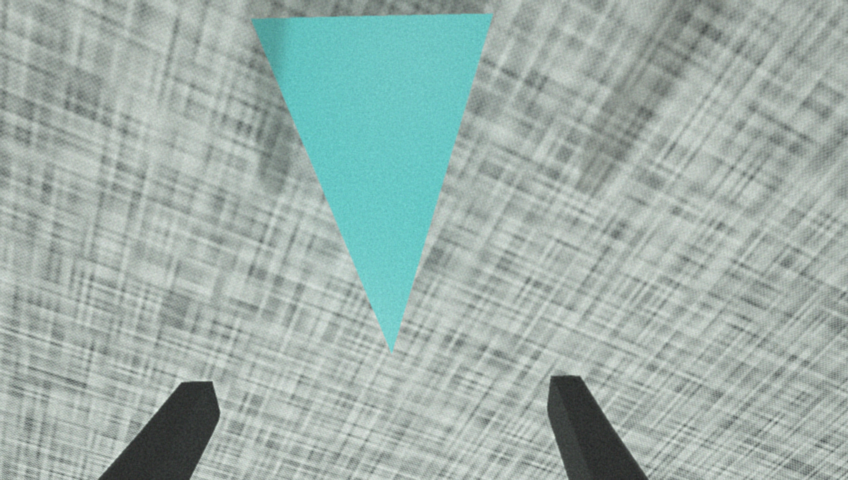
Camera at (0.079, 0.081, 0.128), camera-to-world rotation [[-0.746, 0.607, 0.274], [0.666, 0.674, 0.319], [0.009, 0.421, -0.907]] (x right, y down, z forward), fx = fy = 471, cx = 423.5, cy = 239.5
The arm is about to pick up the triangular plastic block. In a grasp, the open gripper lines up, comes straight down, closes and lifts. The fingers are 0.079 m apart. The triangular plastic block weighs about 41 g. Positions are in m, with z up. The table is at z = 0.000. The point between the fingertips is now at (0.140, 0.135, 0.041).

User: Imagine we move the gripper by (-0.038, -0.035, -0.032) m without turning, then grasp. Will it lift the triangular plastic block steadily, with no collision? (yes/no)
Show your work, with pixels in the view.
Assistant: Open fingertips: (246, 149) and (557, 145)
Their height above the table: 0.009 m
Way in: clear.
The fingers overlap it by 0.013 m from their tips.
Width at the pads: 0.034 m
Once gripped, the pads press on it about 15° from head-on.
Weight: about 41 g
Center of mass: (383, 142), 0.002 m horizontally from the middle of where it's gripped
The pads can hold that.
Answer: yes

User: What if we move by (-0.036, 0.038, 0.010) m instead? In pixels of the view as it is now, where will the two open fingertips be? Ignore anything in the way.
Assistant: (436, 442) and (789, 436)

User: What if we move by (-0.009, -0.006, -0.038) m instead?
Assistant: (268, 281) and (529, 277)

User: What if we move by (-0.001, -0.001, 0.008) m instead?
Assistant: (200, 418) and (556, 412)

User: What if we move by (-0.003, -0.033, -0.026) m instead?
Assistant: (161, 248) and (461, 244)

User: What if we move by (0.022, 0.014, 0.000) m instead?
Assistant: (208, 471) and (511, 466)
